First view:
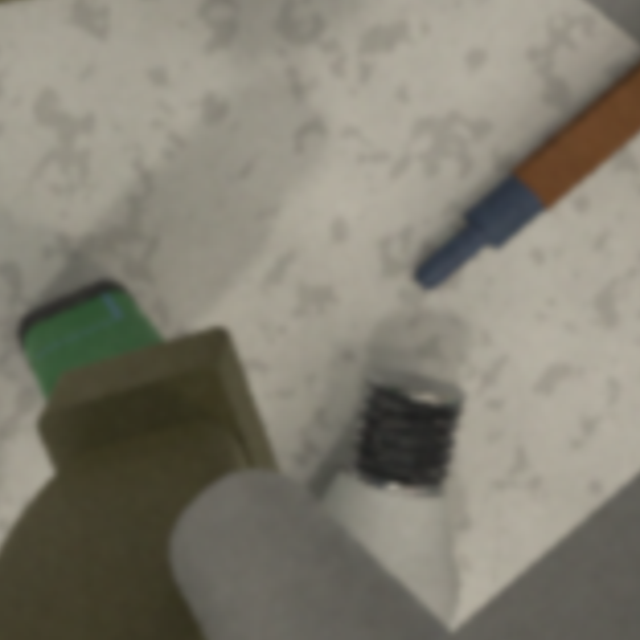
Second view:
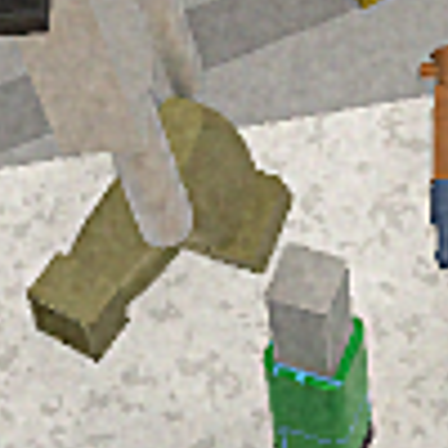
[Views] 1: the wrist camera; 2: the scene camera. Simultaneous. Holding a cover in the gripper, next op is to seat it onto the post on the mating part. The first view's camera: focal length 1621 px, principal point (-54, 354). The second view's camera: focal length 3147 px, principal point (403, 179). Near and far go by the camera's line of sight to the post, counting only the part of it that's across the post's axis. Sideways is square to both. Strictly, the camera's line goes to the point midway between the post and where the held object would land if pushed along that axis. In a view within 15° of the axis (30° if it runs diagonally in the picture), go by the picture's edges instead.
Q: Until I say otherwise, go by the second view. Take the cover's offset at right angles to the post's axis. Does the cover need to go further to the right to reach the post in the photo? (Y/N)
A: Y
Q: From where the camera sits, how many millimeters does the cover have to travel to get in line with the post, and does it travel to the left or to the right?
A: 13.0 mm, to the right
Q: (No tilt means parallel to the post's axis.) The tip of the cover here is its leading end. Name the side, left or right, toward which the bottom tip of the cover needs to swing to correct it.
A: left
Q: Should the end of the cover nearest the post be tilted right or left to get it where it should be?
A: left
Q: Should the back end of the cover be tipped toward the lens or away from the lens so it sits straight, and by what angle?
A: Away from the lens, 15°
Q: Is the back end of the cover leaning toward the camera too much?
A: Yes
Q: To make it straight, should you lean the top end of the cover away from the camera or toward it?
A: away
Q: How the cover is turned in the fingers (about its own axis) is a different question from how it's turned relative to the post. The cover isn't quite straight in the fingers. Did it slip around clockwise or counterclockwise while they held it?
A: It slipped around clockwise, 22 degrees.
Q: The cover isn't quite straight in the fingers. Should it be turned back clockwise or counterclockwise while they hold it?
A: It should be turned back counterclockwise, 22 degrees.
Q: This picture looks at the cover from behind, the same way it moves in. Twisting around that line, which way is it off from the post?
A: Clockwise.
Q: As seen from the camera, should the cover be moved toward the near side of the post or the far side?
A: near
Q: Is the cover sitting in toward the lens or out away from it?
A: out
